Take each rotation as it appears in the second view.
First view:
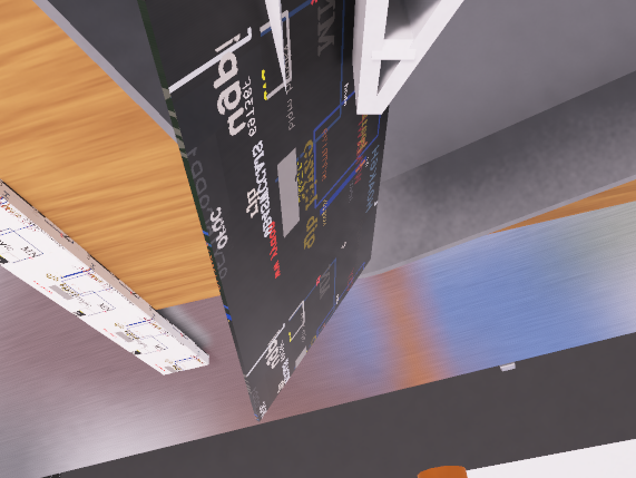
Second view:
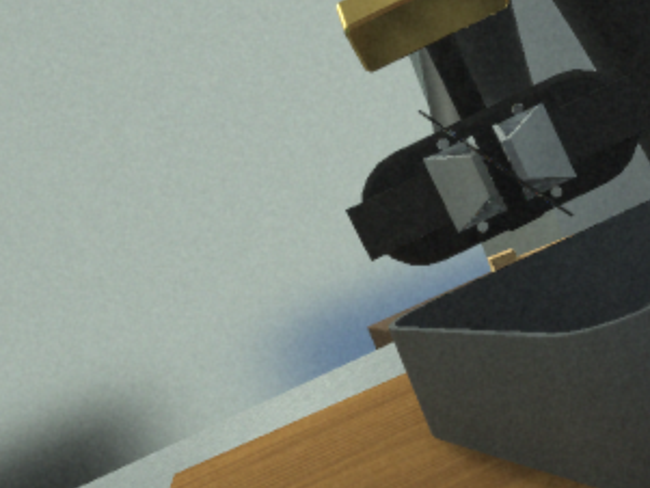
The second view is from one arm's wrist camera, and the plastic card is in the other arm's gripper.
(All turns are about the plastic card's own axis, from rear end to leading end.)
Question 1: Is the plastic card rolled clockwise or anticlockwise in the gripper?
Anticlockwise
